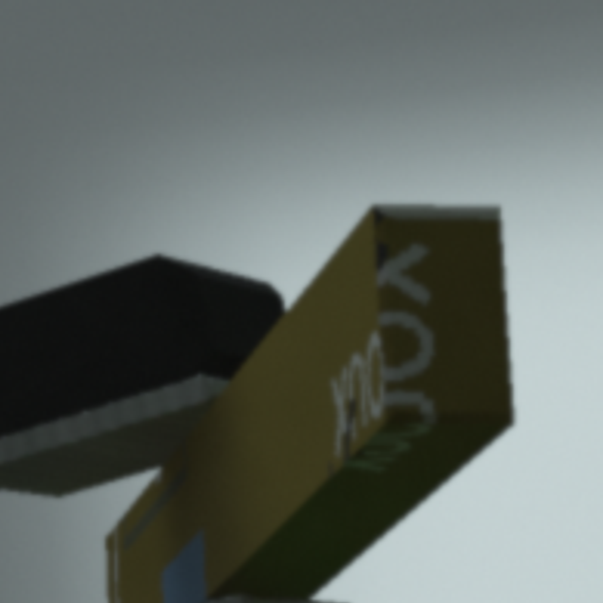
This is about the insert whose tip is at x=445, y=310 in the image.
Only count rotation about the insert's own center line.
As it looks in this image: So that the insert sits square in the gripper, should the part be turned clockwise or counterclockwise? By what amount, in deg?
8° counterclockwise
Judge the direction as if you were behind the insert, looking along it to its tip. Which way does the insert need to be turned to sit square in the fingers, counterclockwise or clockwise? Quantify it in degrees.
8° clockwise
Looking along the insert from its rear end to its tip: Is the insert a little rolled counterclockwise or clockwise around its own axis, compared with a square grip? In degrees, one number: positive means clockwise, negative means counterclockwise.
-8
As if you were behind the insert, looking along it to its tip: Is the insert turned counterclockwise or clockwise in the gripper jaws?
counterclockwise
